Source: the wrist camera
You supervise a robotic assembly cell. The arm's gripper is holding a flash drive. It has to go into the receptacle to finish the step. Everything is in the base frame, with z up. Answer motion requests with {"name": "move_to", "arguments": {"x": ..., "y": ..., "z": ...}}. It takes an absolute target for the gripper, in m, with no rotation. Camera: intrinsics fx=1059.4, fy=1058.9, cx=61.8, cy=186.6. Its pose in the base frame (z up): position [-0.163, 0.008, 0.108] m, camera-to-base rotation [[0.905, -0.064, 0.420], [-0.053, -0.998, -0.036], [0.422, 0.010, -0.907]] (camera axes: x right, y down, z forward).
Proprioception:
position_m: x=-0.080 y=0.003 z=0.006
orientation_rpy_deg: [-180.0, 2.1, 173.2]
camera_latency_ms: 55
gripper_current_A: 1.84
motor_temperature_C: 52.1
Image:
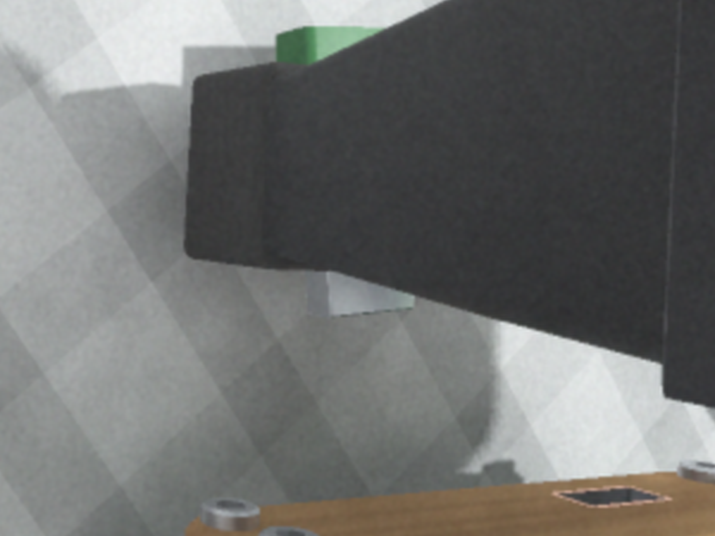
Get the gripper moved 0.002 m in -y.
{"name": "move_to", "arguments": {"x": -0.080, "y": 0.001, "z": 0.006}}
